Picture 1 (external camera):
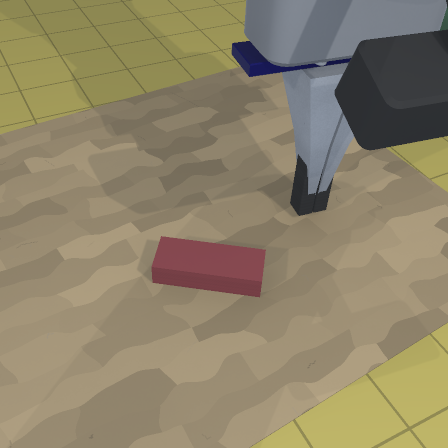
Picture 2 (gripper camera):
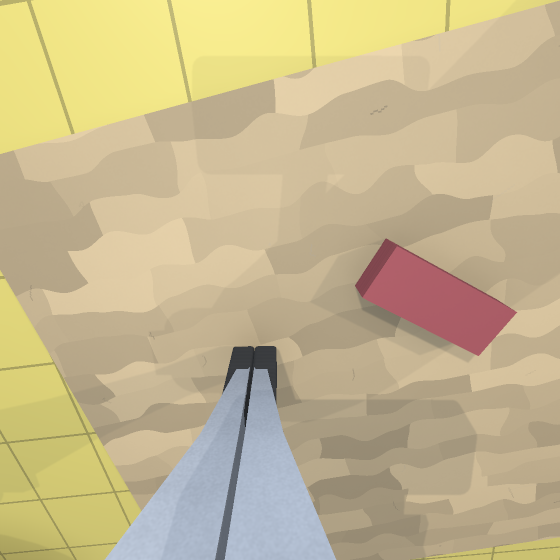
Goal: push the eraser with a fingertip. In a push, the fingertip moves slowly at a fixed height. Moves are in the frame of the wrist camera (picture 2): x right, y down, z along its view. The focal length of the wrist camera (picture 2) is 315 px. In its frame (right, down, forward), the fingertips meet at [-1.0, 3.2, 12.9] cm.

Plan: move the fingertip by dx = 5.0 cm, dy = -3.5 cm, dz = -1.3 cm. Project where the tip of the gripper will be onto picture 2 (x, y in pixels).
[388, 270]

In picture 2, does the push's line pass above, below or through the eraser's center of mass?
Above it

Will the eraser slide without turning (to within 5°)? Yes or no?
No
